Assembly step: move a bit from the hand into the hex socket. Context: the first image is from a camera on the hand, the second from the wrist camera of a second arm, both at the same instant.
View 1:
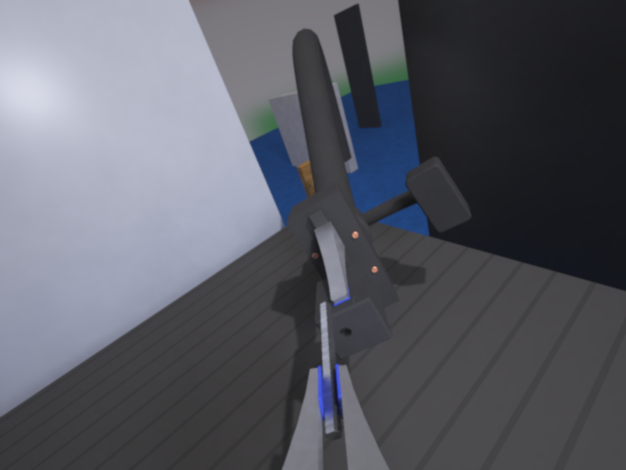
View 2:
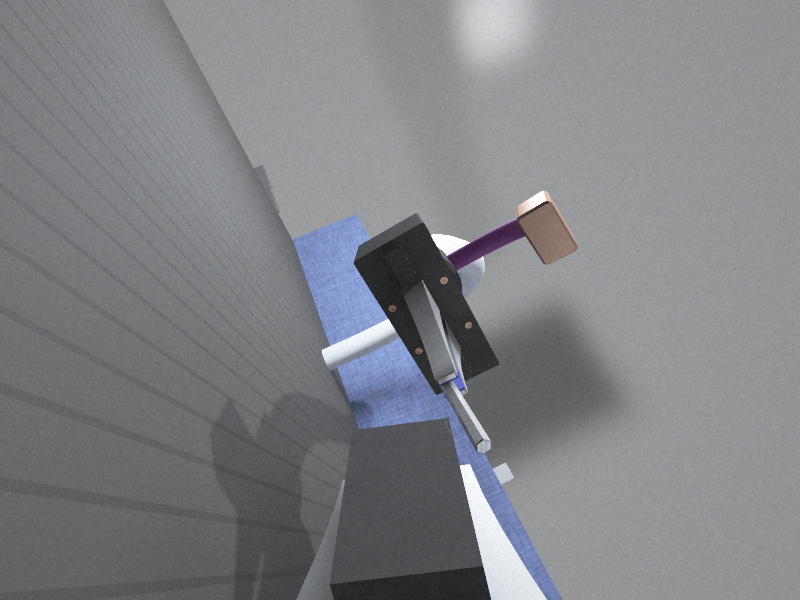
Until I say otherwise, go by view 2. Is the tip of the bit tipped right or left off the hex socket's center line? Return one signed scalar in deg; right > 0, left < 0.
9
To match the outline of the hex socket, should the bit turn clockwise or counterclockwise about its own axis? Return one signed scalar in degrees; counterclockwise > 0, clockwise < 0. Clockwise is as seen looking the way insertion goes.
-1
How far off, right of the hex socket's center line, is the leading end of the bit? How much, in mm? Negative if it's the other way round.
24
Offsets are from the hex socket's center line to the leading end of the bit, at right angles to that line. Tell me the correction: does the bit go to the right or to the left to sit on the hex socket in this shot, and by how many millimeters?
To the left, 24 millimeters
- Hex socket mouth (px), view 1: [345, 332]
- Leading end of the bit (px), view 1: [325, 305]
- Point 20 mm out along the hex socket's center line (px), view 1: [348, 360]
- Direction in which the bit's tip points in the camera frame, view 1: [-0.01, -0.47, 0.88]
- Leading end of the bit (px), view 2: [483, 446]
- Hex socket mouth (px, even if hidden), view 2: [413, 476]
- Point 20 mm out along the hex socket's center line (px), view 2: [410, 433]
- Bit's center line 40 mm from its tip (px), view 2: [448, 387]
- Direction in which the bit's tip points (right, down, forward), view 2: [0.16, 0.27, -0.95]
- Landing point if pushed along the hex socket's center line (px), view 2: [489, 463]
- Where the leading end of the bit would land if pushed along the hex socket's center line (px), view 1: [325, 297]
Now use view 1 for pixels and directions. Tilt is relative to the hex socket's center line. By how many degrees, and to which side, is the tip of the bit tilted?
2° to the left
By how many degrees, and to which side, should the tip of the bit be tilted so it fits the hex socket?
2° to the right
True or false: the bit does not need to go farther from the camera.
False
